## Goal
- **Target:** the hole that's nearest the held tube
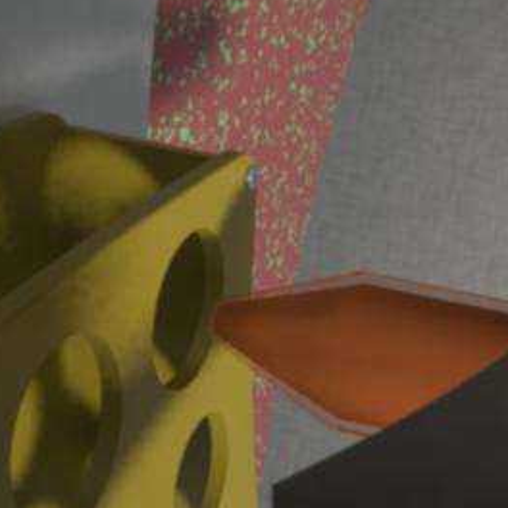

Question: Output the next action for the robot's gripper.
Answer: It's lined up and straight, so slide it straight in.
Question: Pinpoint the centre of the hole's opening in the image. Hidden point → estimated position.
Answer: (191, 310)
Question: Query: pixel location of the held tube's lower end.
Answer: (216, 318)
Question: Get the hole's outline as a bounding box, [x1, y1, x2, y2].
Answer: [152, 228, 223, 391]
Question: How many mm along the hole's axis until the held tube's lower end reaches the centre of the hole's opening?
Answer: 5.5 mm
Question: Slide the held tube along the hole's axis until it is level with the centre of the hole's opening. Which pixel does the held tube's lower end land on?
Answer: (189, 311)
